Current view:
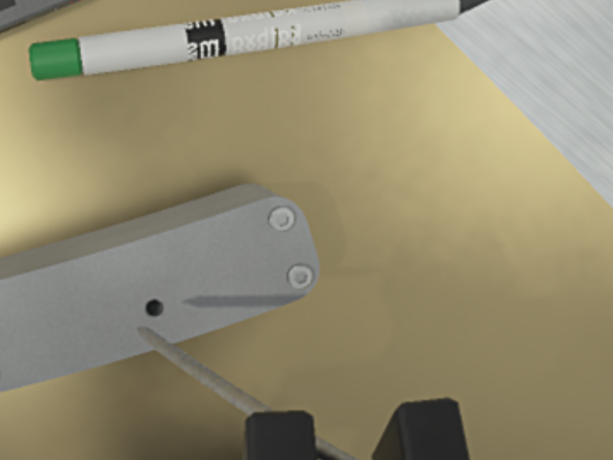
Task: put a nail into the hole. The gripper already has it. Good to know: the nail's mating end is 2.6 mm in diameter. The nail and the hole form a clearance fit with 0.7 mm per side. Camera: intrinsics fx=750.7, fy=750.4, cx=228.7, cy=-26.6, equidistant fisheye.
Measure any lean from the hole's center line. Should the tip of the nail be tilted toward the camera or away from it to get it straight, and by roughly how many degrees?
Away from the camera, 5°
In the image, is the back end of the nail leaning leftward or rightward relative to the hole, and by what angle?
Rightward, 18°
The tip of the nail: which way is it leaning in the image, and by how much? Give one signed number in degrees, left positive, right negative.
18°
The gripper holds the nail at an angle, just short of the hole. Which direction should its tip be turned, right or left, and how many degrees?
Right, 18 degrees
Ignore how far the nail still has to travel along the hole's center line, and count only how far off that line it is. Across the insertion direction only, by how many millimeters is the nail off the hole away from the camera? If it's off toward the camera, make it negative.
-3 mm
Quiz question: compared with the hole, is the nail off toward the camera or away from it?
Toward it
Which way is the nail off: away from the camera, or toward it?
toward
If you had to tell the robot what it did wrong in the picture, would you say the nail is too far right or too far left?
I'd say it's too far left.
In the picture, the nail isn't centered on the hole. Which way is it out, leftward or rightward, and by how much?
Leftward, 4 mm
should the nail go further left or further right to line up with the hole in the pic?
further right
